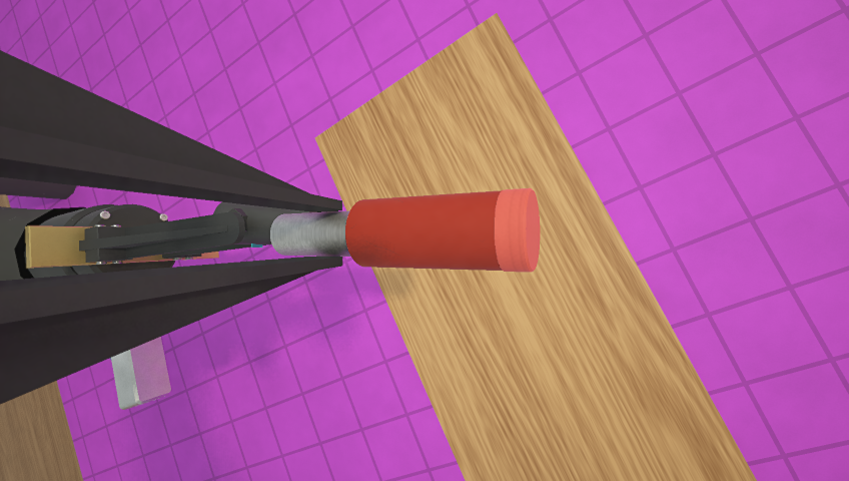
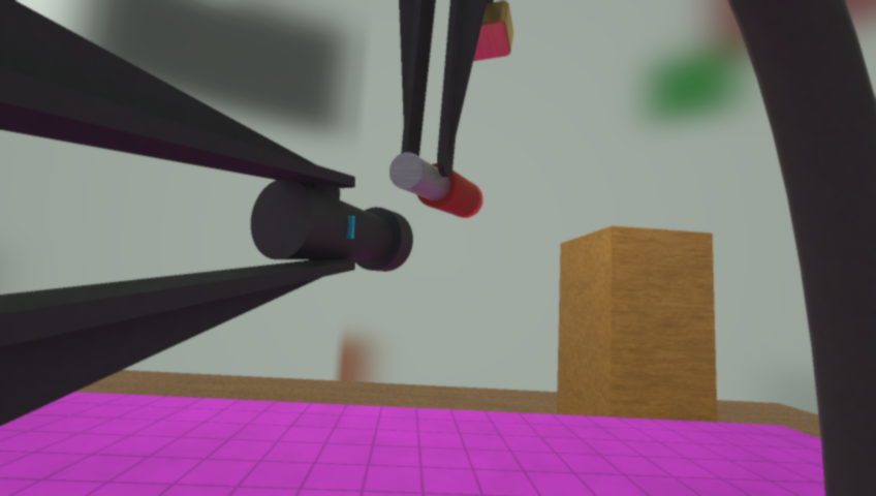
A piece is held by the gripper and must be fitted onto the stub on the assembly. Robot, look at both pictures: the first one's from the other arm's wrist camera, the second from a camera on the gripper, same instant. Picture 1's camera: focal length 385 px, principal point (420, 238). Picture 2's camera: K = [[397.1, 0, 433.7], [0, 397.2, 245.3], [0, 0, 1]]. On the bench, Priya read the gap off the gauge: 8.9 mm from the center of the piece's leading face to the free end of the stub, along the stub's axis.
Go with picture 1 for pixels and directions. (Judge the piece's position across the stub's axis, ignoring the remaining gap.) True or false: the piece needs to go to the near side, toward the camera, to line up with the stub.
True
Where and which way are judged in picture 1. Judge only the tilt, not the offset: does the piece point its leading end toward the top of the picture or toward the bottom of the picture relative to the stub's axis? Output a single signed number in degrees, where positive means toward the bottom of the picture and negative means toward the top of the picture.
4
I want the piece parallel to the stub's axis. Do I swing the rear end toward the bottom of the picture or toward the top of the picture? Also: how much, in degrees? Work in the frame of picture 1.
down, 4°
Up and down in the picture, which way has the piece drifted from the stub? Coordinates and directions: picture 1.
Up
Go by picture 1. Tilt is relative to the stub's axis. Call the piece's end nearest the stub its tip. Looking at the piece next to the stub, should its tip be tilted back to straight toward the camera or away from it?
Its tip should be tilted back toward the camera.
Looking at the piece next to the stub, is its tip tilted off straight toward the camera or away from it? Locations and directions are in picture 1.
Its tip is tilted off away from the camera.
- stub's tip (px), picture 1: (286, 234)
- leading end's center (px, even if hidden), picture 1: (322, 227)
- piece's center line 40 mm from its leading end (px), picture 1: (257, 223)
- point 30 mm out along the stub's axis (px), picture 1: (233, 235)
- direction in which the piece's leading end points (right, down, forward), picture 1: [0.92, 0.07, -0.37]
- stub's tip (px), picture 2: (405, 170)
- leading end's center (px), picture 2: (386, 241)
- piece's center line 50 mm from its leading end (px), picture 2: (300, 222)
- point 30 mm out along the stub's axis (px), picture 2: (371, 153)
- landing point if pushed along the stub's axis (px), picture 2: (396, 242)
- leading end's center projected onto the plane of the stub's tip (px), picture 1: (337, 227)
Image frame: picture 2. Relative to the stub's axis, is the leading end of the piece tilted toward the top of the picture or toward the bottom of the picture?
down
